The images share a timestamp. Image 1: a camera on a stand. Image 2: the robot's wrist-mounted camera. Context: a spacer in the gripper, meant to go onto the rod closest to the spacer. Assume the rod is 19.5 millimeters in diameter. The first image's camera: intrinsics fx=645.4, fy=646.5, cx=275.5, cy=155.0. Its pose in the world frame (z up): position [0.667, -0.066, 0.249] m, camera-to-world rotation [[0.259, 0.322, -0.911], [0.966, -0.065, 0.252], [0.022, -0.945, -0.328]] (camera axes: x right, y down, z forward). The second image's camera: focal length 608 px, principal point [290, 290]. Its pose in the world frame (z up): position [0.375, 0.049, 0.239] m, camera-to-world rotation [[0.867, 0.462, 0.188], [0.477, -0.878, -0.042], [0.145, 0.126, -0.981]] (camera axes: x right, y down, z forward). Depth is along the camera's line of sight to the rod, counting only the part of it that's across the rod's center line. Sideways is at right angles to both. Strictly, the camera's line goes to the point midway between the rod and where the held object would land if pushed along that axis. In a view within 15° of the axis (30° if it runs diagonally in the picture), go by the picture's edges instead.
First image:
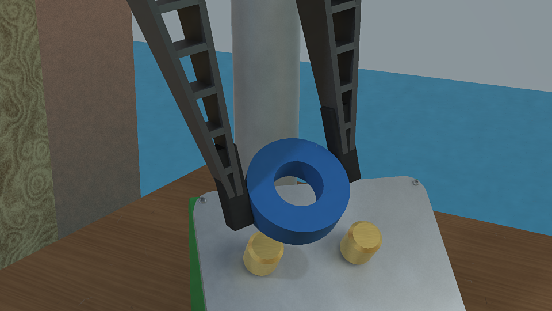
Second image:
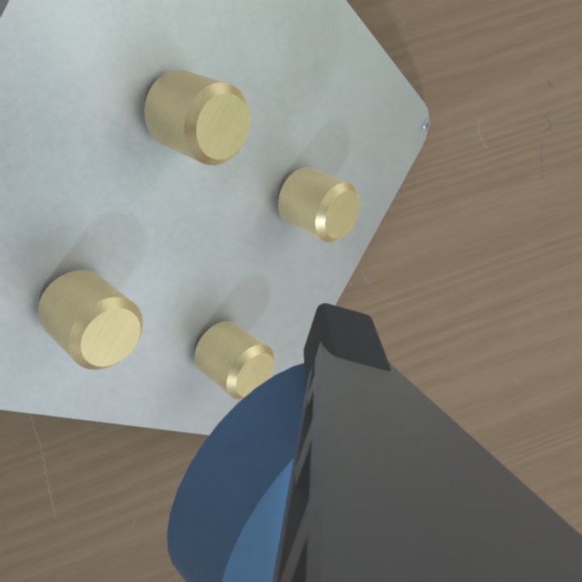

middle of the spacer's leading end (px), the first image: [292, 197]
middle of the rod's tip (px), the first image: [266, 245]
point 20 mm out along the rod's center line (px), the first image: [273, 230]
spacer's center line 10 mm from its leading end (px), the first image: [297, 187]
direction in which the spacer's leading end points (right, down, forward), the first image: [-0.19, 0.51, 0.84]
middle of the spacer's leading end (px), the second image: [275, 472]
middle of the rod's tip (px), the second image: [111, 337]
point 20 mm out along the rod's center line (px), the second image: [156, 378]
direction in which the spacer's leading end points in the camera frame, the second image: [-0.68, -0.40, 0.62]
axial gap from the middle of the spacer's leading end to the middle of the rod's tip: 57.5 mm
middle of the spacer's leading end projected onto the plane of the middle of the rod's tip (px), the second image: [117, 332]
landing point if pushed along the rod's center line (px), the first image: [269, 246]

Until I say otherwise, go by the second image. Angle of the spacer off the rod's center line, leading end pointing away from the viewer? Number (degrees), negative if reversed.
0

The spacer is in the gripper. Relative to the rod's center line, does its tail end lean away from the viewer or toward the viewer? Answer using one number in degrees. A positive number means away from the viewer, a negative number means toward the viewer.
0

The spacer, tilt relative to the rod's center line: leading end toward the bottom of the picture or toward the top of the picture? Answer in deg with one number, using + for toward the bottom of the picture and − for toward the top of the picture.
0

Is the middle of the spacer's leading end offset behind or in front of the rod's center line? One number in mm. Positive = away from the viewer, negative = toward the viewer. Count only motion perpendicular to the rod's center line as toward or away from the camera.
+0.2

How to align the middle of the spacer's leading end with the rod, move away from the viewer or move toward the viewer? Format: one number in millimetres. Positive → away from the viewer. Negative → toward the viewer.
-0.2
